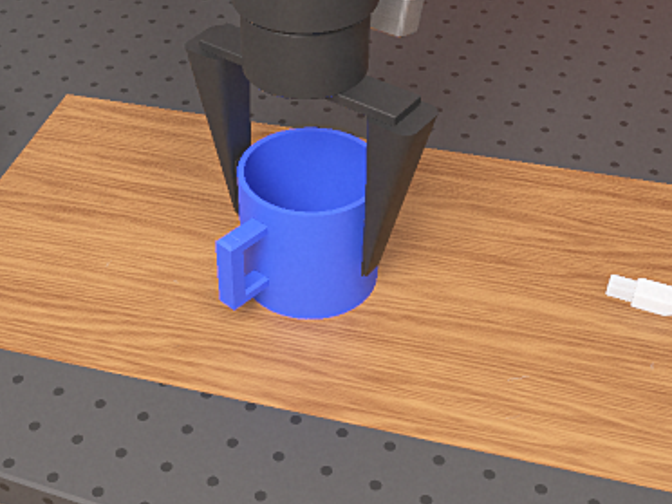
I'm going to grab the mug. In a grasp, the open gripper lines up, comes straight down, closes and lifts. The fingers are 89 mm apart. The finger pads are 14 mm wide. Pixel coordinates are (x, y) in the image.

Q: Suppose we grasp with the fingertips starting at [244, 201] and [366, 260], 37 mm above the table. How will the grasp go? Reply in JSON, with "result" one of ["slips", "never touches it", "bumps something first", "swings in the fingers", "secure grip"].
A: {"result": "secure grip"}
